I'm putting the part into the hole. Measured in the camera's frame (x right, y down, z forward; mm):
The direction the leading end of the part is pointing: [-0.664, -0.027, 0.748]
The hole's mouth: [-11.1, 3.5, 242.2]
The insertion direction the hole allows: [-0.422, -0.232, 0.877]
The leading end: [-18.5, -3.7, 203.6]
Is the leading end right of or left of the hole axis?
left
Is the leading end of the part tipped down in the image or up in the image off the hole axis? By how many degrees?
9 deg down
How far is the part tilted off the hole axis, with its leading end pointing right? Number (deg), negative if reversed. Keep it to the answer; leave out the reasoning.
-17
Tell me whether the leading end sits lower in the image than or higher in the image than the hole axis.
higher
